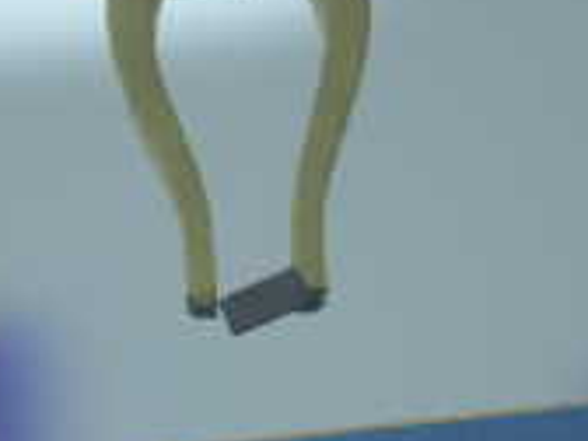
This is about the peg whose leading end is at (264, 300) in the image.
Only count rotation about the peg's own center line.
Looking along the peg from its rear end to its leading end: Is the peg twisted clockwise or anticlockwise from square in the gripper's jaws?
clockwise

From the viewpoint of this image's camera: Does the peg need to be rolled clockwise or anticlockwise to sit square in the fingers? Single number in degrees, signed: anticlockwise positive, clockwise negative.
-20

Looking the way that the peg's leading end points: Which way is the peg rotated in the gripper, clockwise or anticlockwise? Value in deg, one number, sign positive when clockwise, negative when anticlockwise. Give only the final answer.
20

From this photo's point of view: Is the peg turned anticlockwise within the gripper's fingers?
yes
